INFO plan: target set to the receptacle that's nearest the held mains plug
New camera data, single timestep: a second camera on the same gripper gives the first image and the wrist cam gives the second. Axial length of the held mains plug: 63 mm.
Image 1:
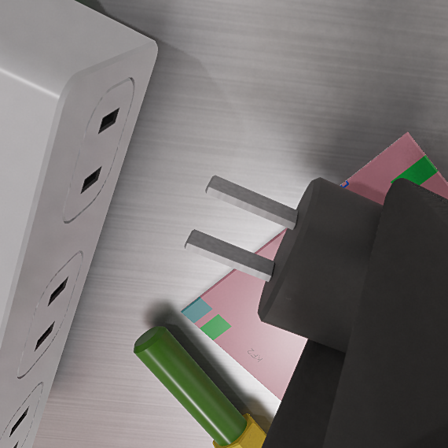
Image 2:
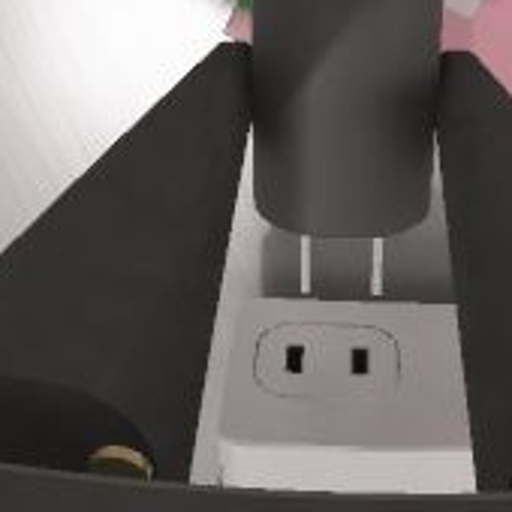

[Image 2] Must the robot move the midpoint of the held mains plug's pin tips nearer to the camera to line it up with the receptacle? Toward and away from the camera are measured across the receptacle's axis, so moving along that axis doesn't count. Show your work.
Image 2: tip at (340, 285), receptacle at (327, 360)
Image 1: tip at (198, 211), receptacle at (100, 150)
Let g be the gap along the axis, d the offset away from image 2's camera, and s the offset to the right in image 2
s ≈ 2.2 mm
In image 2 it looks 13.9 mm out along the axis: 0.74 g + 0.67 d = 13.9
In image 1 it looks 19.8 mm out along the axis: 0.97 g + 0.22 d + 0.11 s = 19.8
Solving: g = 20.6 mm, d = -2.0 mm
=> No
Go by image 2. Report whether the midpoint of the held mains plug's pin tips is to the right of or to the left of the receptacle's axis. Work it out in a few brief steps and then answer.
Tip at (340, 285), receptacle at (327, 360)
Gap along the axis ≈ 20.6 mm
Pushed straight in, it lands at (338, 367)
Its miss has a component of 11.3 px to the right
Scale that way ≈ 5.18 px/mm
Offset = 11.3 / 5.18 = 2.2 mm
=> Right
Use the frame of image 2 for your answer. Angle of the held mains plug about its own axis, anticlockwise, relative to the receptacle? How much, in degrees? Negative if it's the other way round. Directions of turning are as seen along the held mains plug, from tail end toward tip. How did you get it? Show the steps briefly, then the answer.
Across its tip, its midline runs from (301, 284) to (380, 286)
Matched to the receptacle, that would run from (301, 284) to (380, 286)
So it's rolled about 0°
=> 0
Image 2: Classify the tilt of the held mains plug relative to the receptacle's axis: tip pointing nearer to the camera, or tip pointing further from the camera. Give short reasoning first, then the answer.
Tip at (340, 285)
50 mm back along its center line: (346, 29)
If it were straight, that would be at (350, 34)
The difference has a component of 5.9 px further from the camera
At about 2.53 px/mm, that's 5.9 / 2.53 = 2.3 mm
Its tail end leans asin(2.3 / 50) = 3° that way, so its tip points nearer to the camera
=> Nearer
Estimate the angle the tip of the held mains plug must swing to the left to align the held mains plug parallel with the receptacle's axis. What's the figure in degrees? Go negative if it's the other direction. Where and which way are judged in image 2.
1
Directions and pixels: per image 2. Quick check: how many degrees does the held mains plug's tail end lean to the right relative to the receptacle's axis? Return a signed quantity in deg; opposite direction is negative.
-1
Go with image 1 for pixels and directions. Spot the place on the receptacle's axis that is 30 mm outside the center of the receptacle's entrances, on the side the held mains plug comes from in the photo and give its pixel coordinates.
(249, 218)
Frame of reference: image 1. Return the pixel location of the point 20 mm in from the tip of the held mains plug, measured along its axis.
(294, 250)
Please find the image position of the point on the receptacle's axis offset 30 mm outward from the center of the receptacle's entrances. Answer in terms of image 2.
(330, 236)
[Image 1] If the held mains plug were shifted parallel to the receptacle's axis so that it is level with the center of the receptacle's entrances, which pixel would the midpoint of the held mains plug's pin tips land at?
(92, 164)
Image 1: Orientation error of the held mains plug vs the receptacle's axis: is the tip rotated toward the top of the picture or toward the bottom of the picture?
Down
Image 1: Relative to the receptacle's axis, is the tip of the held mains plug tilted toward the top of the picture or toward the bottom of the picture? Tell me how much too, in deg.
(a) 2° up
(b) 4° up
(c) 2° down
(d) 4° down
c
